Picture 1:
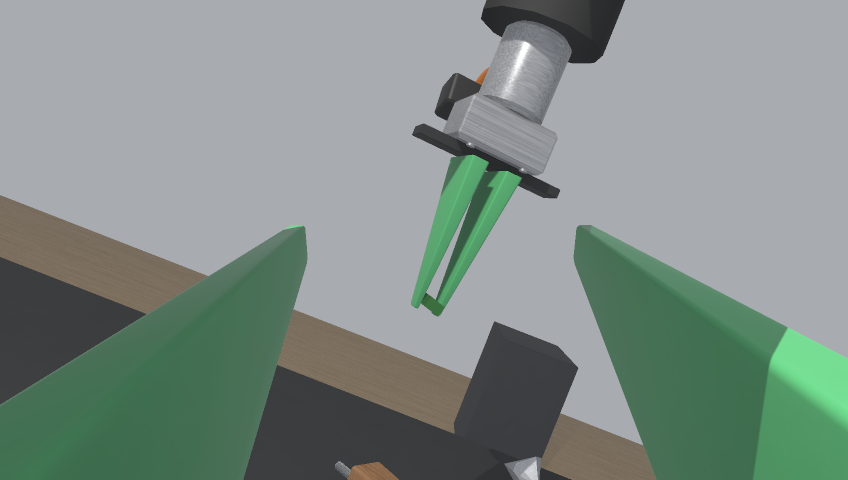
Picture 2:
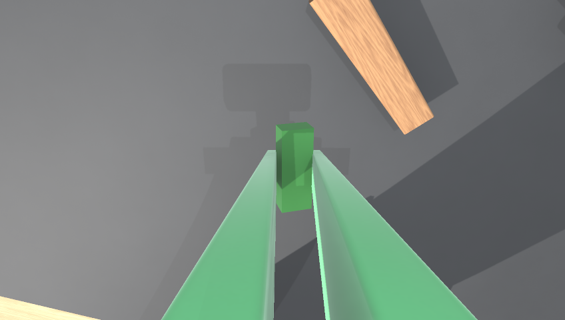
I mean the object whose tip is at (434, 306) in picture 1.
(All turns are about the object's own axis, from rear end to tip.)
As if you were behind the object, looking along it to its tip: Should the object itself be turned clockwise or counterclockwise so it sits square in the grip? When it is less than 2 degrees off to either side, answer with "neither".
clockwise
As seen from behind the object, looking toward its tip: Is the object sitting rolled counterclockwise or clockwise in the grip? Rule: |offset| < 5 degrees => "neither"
counterclockwise
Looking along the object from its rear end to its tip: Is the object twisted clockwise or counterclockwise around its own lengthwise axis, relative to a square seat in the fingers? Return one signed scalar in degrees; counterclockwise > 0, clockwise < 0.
16.6
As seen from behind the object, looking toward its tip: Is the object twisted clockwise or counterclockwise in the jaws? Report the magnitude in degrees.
16.6 degrees counterclockwise
